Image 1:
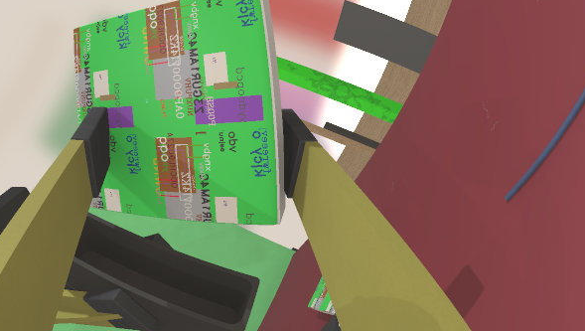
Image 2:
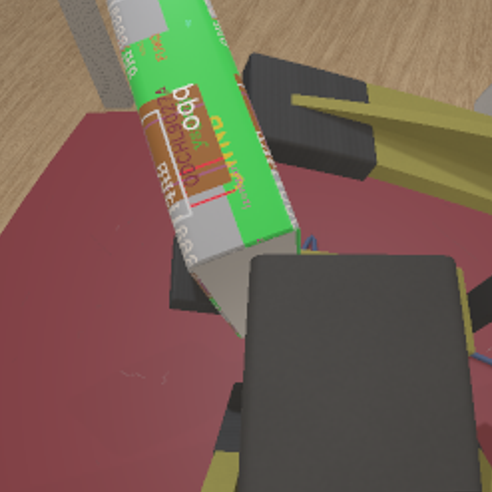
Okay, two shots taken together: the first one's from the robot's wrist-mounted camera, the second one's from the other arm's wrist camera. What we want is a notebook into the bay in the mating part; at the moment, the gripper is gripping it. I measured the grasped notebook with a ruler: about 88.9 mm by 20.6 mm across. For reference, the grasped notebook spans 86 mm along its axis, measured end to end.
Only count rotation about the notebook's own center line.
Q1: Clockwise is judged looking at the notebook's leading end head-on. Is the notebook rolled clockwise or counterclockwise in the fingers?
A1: counterclockwise
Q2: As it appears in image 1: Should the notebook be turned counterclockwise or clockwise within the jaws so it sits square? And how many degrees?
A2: counterclockwise, 26°
